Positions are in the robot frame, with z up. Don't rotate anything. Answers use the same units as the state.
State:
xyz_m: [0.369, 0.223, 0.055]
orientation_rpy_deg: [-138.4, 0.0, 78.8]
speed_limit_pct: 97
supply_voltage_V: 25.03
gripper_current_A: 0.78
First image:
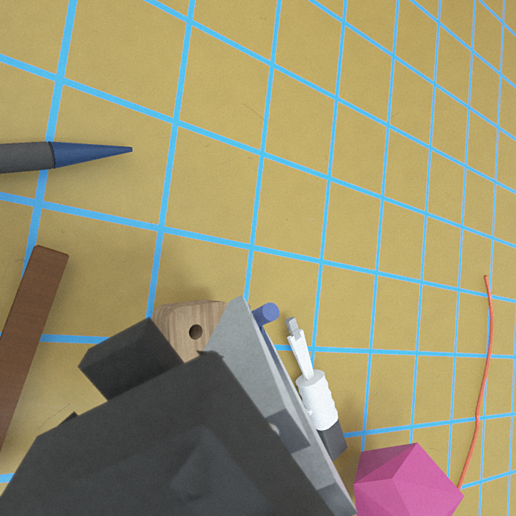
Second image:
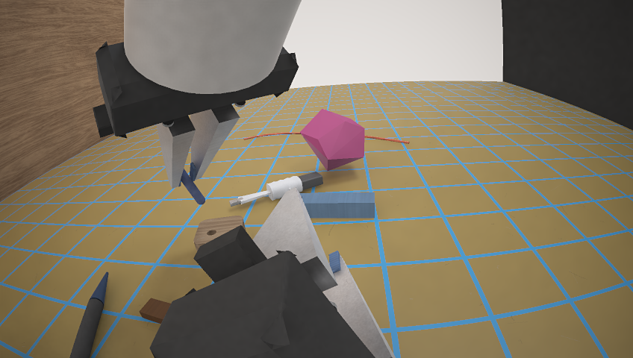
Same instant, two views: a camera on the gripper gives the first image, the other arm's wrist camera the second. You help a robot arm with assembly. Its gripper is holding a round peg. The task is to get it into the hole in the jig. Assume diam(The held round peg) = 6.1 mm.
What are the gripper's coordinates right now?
[0.369, 0.223, 0.055]
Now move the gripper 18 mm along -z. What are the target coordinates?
[0.369, 0.223, 0.037]
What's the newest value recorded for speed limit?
97%
